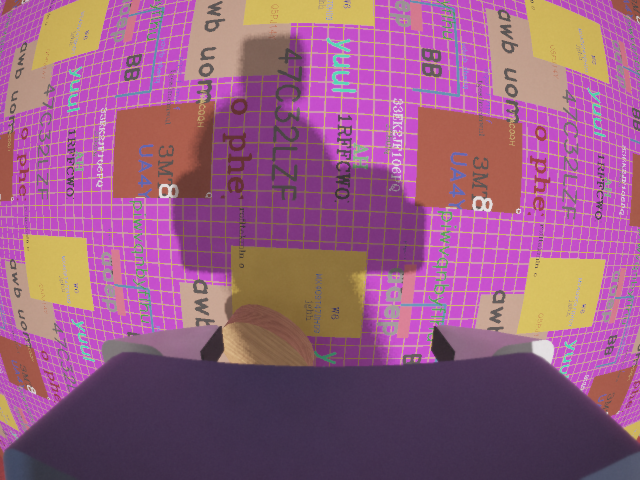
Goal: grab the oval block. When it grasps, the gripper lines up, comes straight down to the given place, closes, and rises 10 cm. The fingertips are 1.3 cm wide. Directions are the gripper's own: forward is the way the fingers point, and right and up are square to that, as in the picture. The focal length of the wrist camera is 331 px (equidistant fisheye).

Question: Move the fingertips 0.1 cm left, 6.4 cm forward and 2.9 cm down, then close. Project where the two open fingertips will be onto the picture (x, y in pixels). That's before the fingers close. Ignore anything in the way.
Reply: [253, 336] and [398, 336]

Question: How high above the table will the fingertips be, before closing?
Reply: 0.7 cm

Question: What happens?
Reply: A finger hits the oval block on the way in.
